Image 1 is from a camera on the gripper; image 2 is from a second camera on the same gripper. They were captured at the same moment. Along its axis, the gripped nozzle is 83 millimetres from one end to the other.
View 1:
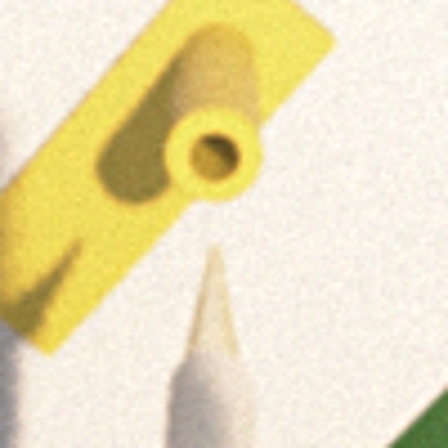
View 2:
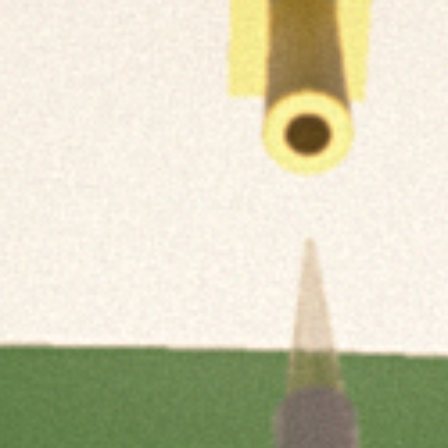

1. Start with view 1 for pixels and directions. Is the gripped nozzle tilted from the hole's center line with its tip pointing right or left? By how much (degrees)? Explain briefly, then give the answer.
Tip at (215, 247)
30 mm back along its center line: (211, 358)
If it were straight, that would be at (211, 358)
The difference has a component of 0.3 px right
At about 11.36 px/mm, that's 0.3 / 11.36 = 0.0 mm
Its tail end leans asin(0.0 / 30) = 0° that way
Answer: 0°

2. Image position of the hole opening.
(214, 157)

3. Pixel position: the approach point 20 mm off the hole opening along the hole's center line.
(213, 205)

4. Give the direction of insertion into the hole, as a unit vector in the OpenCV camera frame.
[0.07, -0.21, 0.97]

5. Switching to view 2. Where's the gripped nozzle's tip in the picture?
(309, 242)

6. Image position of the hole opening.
(308, 134)

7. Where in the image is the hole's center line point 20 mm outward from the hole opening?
(310, 191)

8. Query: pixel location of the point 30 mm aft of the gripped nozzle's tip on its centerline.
(314, 380)

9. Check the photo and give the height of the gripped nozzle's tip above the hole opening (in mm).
34.6 mm

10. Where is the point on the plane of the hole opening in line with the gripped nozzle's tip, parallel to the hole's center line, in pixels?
(305, 135)

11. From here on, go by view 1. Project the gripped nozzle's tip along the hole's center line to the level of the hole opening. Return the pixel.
(217, 157)
